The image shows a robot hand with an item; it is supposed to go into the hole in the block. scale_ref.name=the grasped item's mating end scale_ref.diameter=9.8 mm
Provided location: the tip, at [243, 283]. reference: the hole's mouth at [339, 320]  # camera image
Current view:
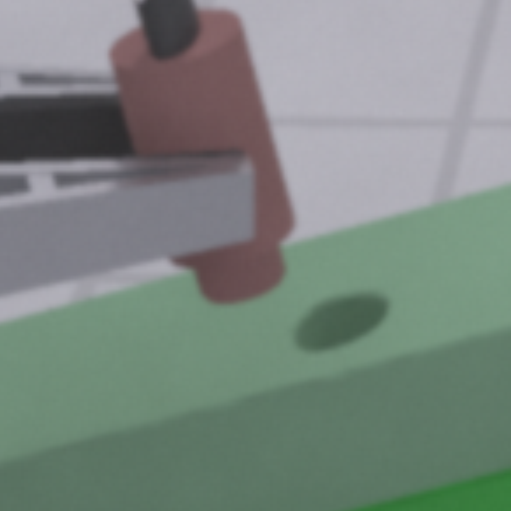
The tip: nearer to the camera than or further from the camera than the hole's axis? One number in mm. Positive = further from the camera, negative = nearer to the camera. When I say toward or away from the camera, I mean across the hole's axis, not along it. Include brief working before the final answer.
Tip at [243, 283], hole at [339, 320]
Gap along the axis ≈ 12.2 mm
Pushed straight in, it lands at [280, 375]
Its miss has a component of 28.4 px nearer to the camera
Scale that way ≈ 4.18 px/mm
Offset = 28.4 / 4.18 = 6.8 mm
=> -6.8

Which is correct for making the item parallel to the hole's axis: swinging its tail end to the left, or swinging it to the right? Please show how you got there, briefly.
Tip at [243, 283]
30 mm back along its center line: [174, 37]
If it were straight, that would be at [149, 48]
The difference has a component of 28.1 px to the right
At about 9.44 px/mm, that's 28.1 / 9.44 = 3.0 mm
Its tail end leans asin(3.0 / 30) = 6° that way, so its tip points to the left
=> Left

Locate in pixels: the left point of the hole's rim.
[293, 339]

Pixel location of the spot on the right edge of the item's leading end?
[284, 270]

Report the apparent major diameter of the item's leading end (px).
85

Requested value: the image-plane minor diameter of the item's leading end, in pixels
36

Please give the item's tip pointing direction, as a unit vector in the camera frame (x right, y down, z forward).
[0.22, 0.92, 0.32]

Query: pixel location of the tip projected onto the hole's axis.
[303, 229]
